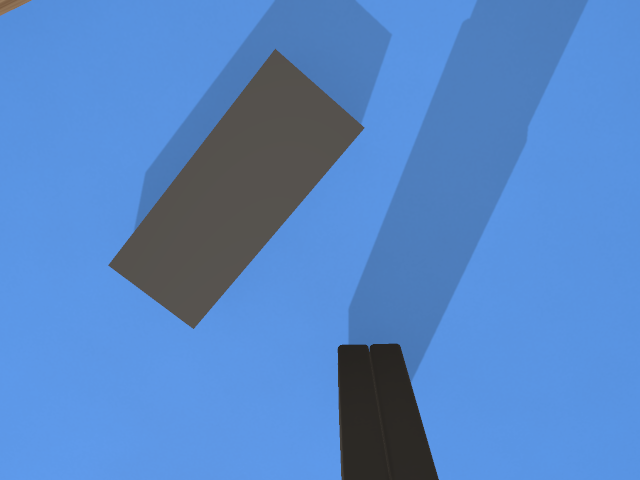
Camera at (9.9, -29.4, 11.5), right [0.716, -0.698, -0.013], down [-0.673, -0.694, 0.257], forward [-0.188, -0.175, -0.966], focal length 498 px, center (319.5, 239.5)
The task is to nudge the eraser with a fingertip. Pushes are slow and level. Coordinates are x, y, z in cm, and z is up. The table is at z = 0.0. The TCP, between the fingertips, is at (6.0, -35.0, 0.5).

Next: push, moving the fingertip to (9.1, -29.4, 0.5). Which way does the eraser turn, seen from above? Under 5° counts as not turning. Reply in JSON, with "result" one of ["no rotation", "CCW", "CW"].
{"result": "CCW"}

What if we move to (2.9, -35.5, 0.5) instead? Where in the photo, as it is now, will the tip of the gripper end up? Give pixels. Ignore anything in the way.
(297, 473)
